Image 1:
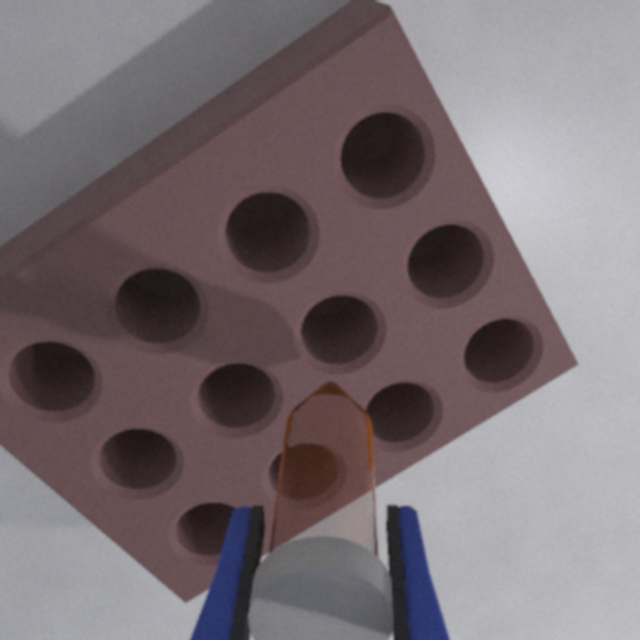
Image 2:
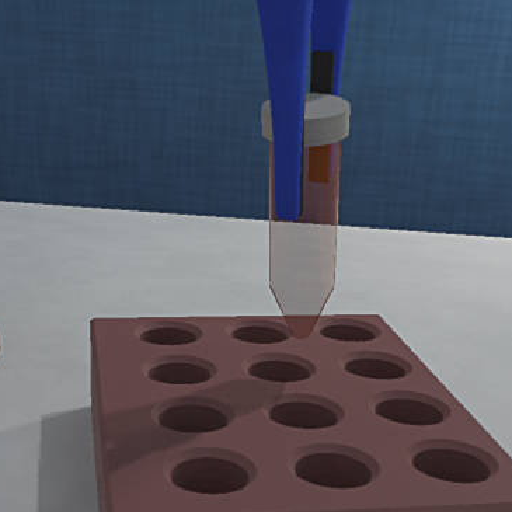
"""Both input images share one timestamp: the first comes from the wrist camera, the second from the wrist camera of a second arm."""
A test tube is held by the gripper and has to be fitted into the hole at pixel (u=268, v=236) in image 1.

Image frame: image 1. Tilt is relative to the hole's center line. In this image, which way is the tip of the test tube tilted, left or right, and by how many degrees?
Right, 10.0 degrees
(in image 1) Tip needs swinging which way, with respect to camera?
Toward the camera.
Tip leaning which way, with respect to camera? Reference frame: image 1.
Away from the camera.
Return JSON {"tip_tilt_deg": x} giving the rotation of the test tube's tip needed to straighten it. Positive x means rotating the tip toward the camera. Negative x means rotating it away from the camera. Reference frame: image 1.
{"tip_tilt_deg": 2.4}
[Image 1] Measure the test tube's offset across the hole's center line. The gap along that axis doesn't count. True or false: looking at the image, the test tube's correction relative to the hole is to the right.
False
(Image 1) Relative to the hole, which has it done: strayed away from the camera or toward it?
away
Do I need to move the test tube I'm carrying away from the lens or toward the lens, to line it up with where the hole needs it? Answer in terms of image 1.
I need to move it toward the lens.
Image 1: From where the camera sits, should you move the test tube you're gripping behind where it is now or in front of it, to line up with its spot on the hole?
In front
